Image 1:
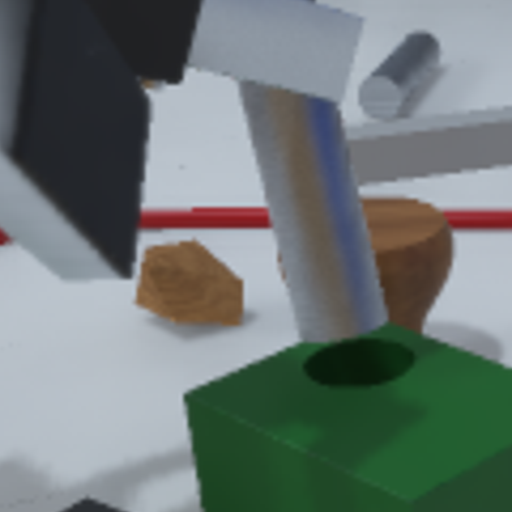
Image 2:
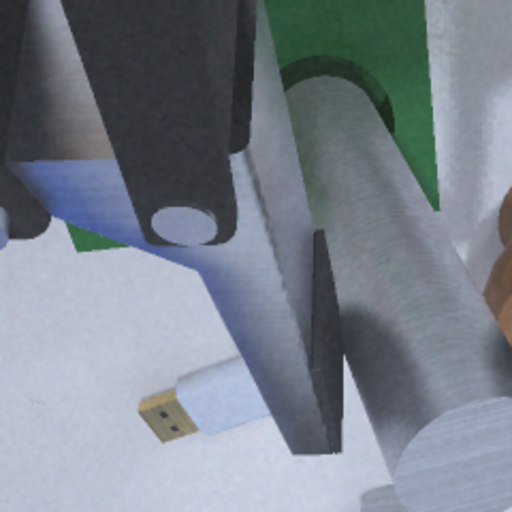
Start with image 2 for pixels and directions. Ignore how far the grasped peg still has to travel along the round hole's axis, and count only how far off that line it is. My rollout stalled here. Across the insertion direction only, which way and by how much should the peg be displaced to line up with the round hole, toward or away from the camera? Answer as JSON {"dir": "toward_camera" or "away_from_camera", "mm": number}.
{"dir": "away_from_camera", "mm": 3}

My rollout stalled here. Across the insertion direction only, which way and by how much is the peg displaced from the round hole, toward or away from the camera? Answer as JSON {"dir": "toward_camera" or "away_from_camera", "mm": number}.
{"dir": "toward_camera", "mm": 3}

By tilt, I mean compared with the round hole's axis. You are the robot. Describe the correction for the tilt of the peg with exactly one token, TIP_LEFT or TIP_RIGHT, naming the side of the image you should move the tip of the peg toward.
TIP_RIGHT

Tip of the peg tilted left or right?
Left
